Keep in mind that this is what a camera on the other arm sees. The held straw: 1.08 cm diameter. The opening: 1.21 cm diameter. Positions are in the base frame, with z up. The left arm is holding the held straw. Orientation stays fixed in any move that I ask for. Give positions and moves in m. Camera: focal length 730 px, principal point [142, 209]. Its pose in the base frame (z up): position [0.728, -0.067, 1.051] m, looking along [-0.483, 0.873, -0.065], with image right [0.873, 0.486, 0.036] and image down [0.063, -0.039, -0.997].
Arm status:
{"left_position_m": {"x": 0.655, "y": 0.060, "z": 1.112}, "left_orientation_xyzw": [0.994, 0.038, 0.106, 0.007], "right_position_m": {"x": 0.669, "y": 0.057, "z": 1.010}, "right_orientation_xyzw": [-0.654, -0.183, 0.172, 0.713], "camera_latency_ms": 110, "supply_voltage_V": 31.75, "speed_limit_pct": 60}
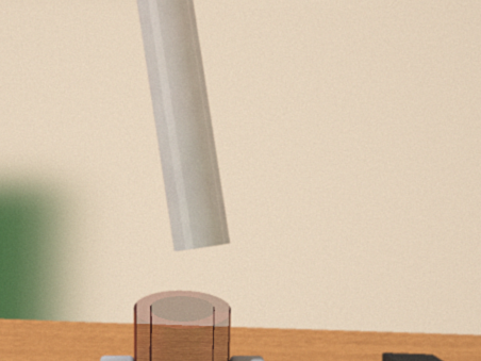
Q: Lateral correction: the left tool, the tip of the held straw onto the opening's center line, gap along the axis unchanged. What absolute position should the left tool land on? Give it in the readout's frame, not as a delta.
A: {"x": 0.654, "y": 0.054, "z": 1.111}
